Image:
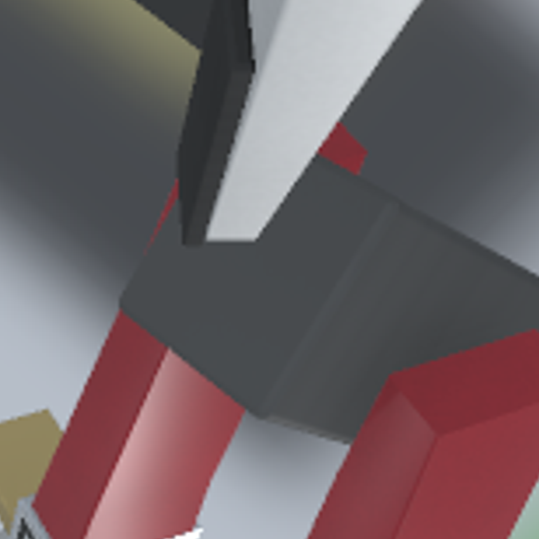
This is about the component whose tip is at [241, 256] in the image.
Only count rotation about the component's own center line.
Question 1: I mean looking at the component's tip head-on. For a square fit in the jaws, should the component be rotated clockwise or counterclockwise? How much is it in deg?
15° clockwise
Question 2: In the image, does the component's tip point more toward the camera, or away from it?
toward
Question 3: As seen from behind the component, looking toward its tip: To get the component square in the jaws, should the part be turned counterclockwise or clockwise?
counterclockwise
